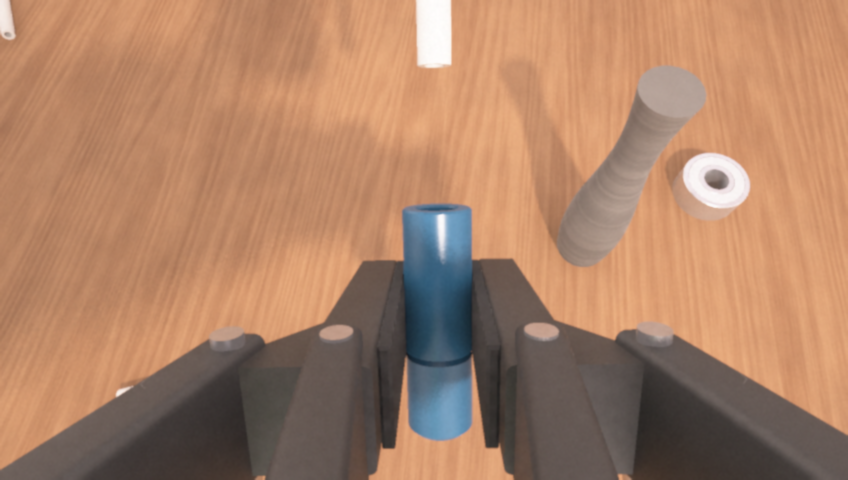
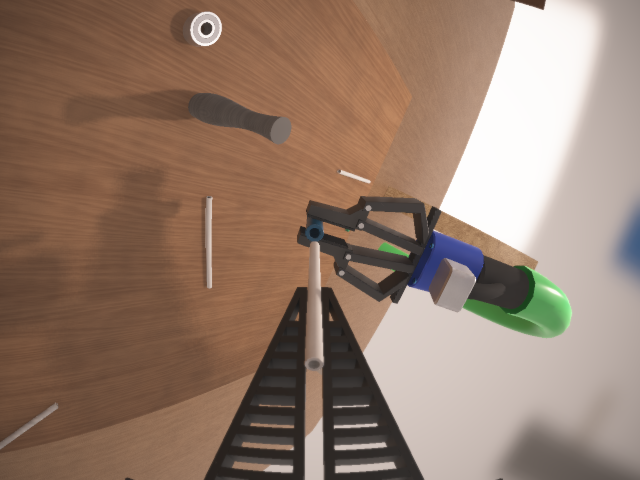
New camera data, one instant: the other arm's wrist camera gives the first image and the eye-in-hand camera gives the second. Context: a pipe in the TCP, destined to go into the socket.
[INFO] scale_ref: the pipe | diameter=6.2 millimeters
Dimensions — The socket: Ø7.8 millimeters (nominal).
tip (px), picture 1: (434, 65)
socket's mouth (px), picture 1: (436, 207)
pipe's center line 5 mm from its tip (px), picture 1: (433, 36)
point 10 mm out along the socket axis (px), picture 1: (435, 155)
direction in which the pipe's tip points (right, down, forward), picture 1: [0.02, 0.98, 0.20]
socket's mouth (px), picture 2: (314, 233)
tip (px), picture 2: (314, 245)
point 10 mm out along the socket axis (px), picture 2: (314, 237)
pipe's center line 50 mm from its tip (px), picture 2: (314, 280)
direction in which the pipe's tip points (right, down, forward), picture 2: [-0.01, -0.33, 0.94]
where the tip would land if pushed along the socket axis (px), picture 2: (314, 233)
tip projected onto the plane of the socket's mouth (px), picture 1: (436, 207)
